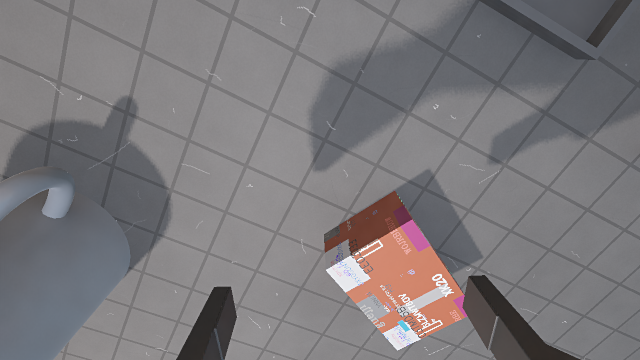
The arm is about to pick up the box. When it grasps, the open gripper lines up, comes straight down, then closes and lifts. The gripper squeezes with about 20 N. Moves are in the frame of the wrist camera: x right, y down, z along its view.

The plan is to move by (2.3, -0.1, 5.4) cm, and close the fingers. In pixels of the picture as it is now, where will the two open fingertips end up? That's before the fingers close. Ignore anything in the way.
(303, 260) and (458, 254)

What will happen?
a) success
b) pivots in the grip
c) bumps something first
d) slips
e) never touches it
a
